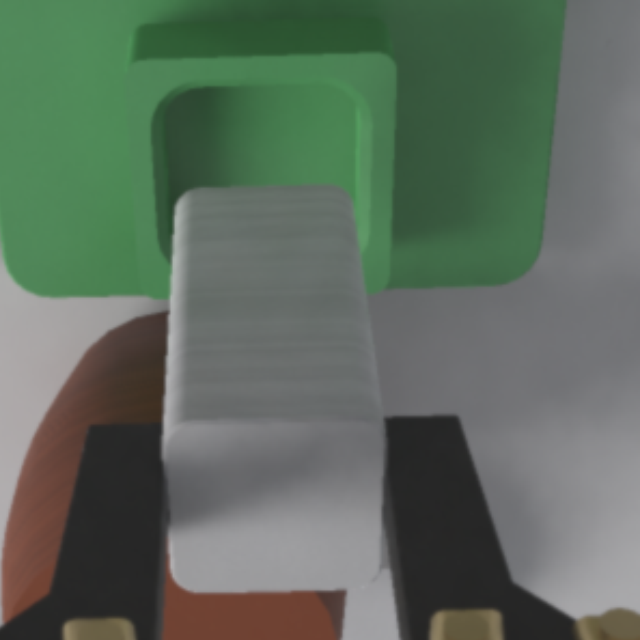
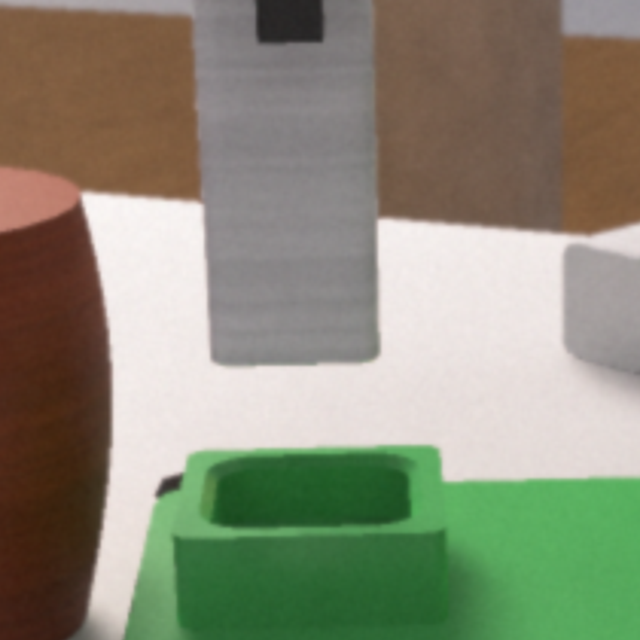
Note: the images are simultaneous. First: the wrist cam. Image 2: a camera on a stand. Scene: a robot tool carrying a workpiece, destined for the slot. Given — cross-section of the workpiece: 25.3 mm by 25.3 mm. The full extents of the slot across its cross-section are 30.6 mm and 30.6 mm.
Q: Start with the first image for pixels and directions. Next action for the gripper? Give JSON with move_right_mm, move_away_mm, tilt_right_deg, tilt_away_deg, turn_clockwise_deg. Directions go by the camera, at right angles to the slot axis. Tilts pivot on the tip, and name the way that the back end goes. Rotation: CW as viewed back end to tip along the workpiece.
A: {"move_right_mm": -0.1, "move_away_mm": -1.5, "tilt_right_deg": 0, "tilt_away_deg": 0, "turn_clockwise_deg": 0}
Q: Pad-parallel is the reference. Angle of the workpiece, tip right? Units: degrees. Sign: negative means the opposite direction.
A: 0
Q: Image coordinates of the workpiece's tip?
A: x=265, y=264
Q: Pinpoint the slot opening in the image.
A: x=262, y=182
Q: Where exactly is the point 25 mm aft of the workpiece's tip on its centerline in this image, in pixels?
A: x=269, y=356
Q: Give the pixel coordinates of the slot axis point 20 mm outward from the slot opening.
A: x=264, y=243
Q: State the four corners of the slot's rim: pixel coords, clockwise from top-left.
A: x=159, y=92, x=362, y=86, x=358, y=266, x=169, y=271
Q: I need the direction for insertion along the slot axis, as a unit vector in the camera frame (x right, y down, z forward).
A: [0.01, -0.61, 0.79]
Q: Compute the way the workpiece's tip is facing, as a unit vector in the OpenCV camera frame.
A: [0.00, -0.61, 0.79]
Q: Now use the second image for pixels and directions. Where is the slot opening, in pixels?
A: x=311, y=489
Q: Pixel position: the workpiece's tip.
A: x=296, y=341
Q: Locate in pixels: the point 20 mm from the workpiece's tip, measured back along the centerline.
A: x=291, y=211
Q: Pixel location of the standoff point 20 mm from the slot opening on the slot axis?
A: x=307, y=364
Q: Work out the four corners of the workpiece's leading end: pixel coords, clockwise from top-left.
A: x=217, y=320, x=379, y=316, x=380, y=364, x=208, y=368
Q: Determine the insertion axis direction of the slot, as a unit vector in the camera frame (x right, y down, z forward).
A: [0.03, 0.92, 0.40]
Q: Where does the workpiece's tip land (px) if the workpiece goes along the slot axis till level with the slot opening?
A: x=302, y=489
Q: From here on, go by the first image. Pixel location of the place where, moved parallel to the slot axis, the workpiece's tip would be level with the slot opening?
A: x=262, y=191
